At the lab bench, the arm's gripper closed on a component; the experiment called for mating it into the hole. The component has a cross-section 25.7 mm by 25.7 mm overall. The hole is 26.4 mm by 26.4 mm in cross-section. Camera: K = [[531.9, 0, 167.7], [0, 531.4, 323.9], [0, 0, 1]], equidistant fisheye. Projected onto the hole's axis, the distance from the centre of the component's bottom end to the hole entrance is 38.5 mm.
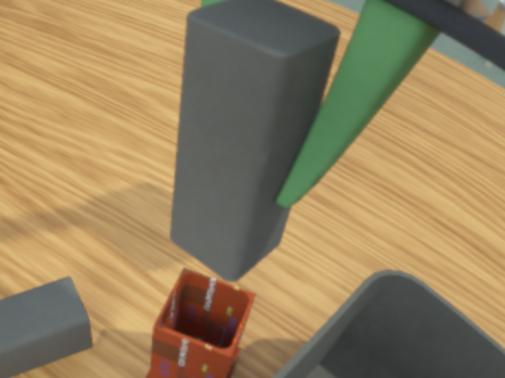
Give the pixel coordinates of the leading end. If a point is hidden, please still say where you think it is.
(225, 239)
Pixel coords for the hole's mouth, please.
(206, 309)
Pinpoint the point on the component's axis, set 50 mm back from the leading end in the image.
(252, 95)
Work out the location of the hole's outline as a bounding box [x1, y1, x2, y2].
[157, 270, 252, 352]
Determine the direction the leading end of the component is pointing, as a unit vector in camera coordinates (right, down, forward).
[-0.05, 0.55, 0.83]
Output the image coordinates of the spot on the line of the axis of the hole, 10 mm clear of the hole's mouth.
(209, 293)
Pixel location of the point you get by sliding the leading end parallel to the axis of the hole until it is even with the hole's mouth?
(210, 310)
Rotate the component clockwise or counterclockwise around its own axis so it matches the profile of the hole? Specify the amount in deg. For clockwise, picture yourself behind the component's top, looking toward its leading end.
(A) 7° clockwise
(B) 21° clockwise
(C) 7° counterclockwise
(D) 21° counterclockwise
D
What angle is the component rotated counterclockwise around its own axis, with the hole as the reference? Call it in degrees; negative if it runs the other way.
-21
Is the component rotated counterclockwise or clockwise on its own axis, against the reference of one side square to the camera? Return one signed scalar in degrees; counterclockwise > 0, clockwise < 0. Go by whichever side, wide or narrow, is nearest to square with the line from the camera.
-32
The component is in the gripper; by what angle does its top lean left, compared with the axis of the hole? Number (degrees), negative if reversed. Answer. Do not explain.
+1
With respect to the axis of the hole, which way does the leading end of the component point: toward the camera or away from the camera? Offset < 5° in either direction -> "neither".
neither
